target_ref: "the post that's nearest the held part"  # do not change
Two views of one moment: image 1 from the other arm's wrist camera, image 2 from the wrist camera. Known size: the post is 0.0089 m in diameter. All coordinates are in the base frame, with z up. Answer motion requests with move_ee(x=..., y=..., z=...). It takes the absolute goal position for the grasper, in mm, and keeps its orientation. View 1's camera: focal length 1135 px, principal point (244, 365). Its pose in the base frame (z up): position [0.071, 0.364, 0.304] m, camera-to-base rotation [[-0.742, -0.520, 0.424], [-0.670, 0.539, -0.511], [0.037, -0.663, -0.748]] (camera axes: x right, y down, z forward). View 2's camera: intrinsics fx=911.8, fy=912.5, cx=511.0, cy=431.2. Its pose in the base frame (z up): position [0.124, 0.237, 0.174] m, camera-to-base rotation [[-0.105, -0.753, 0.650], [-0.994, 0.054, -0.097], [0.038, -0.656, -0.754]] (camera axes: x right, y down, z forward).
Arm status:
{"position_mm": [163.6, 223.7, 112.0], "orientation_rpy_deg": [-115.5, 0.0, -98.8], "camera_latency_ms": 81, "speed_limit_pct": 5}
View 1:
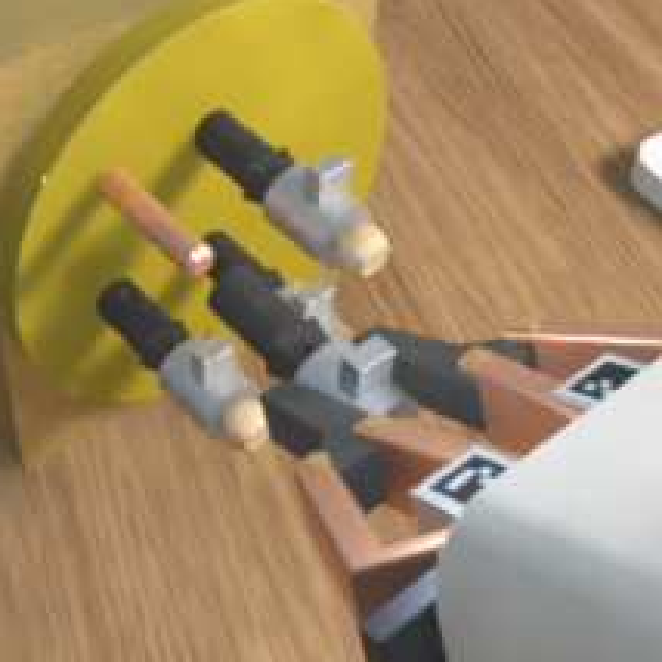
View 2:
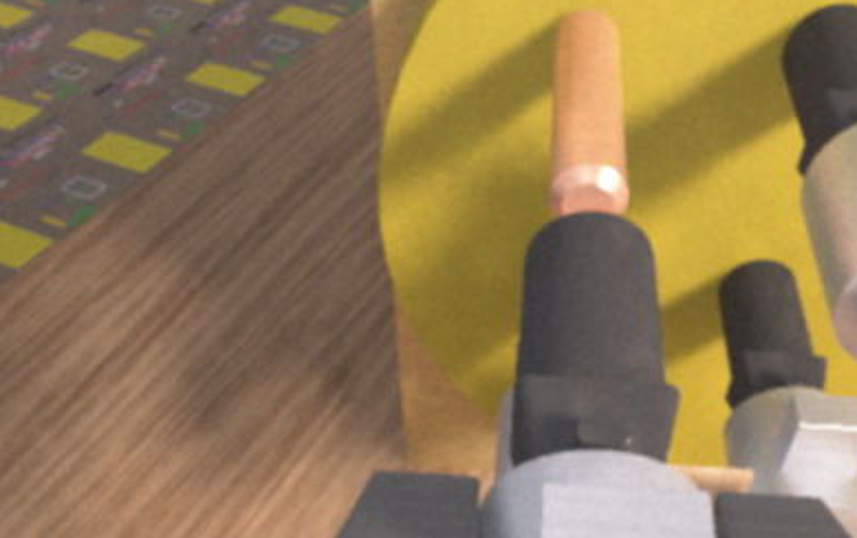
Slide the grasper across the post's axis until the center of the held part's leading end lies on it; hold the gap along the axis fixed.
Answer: move_ee(x=163.6, y=223.7, z=112.0)
